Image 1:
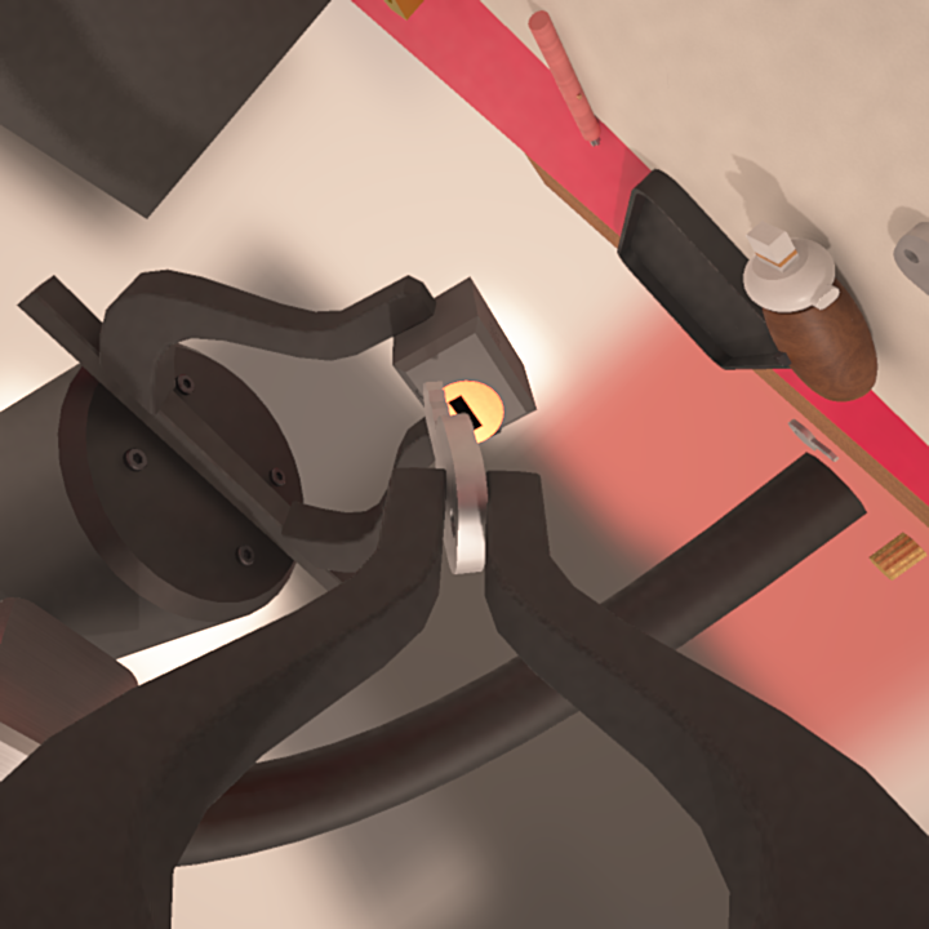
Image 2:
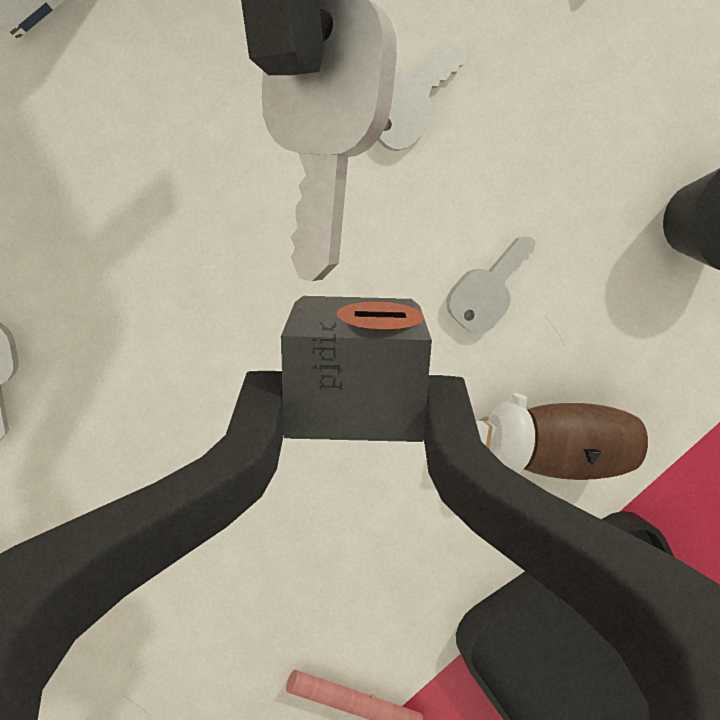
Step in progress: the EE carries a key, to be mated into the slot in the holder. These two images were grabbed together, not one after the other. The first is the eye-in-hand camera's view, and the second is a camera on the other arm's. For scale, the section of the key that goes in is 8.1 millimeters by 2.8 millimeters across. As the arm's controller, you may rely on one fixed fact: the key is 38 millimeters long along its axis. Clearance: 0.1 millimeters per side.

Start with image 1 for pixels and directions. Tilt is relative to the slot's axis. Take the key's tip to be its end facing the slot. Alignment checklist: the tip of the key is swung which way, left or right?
left
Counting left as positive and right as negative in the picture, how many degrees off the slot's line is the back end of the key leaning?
-6°
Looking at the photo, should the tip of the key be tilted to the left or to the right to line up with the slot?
To the right.
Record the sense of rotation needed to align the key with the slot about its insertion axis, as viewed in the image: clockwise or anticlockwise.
anticlockwise
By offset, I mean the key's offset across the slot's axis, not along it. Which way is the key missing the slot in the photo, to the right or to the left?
It's missing it to the left.
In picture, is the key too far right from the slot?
No
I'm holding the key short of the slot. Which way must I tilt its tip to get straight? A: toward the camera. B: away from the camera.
B
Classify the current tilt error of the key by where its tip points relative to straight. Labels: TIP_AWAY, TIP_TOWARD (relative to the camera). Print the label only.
TIP_TOWARD
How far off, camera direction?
9.5 mm too close to the camera.
